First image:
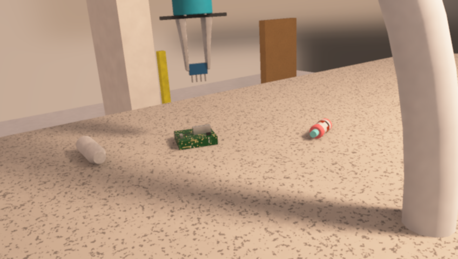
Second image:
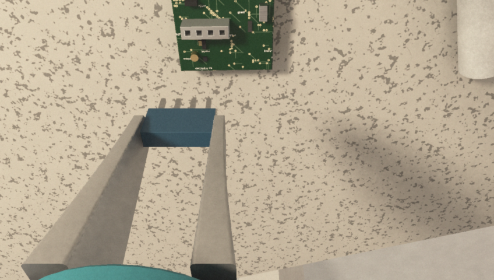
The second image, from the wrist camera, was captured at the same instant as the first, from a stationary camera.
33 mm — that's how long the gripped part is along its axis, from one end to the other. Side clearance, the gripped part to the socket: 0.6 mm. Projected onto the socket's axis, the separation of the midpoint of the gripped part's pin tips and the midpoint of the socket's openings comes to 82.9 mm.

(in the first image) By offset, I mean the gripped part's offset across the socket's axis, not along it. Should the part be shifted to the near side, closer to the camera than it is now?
Yes
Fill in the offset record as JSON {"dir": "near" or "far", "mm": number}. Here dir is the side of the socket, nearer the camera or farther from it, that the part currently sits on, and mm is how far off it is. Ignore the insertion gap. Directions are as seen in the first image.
{"dir": "far", "mm": 1.8}
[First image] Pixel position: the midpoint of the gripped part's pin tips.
(199, 81)
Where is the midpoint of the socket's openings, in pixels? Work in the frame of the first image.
(201, 125)
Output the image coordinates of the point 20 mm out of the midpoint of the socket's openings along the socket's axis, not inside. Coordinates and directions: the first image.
(200, 115)
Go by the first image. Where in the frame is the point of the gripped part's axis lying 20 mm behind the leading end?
(198, 70)
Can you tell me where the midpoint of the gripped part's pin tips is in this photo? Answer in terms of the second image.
(186, 100)
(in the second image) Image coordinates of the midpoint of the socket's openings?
(204, 33)
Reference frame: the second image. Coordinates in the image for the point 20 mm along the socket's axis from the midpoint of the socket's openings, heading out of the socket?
(202, 45)
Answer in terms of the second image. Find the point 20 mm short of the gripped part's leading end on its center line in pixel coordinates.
(181, 122)
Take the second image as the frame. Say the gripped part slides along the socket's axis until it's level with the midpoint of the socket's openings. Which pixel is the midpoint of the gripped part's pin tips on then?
(201, 35)
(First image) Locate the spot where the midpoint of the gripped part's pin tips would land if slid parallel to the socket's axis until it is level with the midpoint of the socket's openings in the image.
(202, 125)
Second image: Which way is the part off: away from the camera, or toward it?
away
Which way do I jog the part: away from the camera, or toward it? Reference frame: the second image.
toward
